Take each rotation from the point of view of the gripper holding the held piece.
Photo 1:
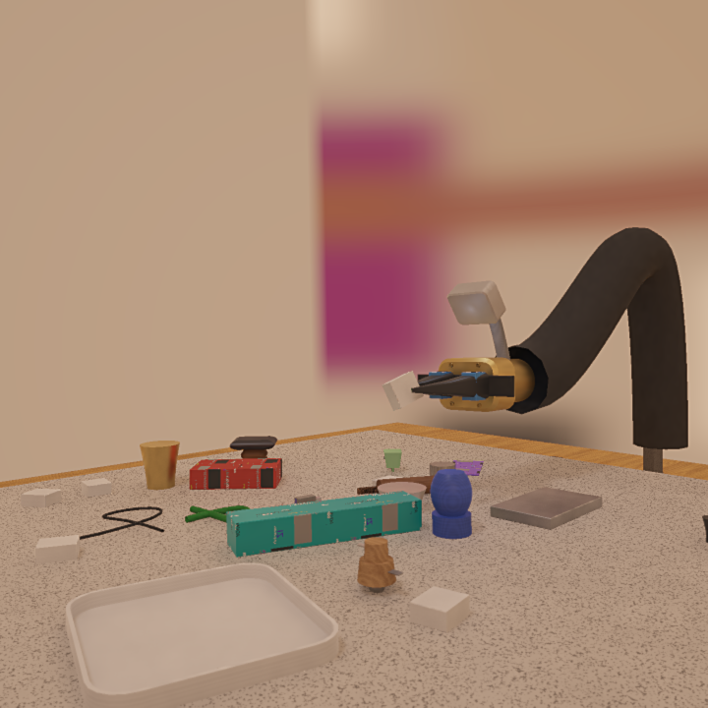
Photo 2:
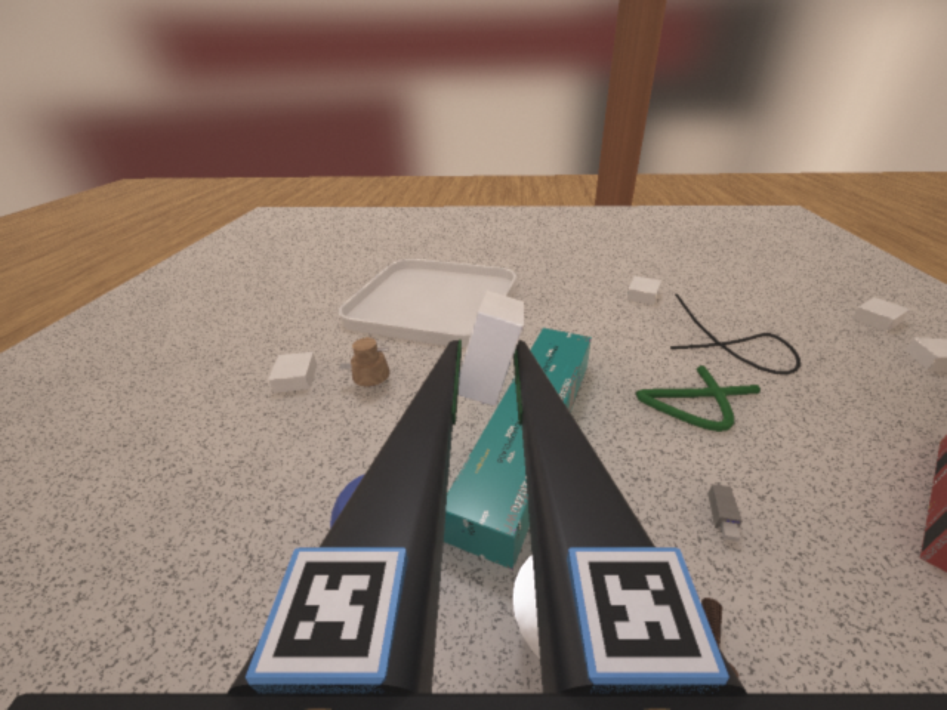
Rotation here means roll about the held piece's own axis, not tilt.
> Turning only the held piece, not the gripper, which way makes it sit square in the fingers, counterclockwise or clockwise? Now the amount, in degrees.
Counterclockwise, 17°
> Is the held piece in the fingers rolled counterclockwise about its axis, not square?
No
